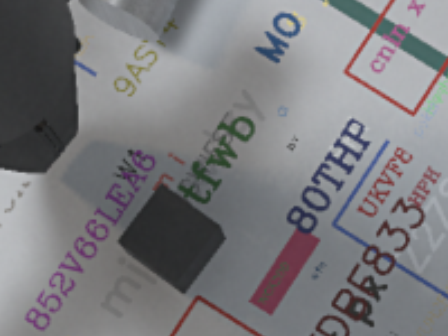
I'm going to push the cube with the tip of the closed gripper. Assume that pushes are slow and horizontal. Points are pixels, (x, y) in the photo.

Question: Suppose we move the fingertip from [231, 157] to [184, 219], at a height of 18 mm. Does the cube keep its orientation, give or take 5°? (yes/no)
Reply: yes

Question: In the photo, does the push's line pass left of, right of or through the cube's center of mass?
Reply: Through it

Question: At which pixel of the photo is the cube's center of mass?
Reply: [172, 239]
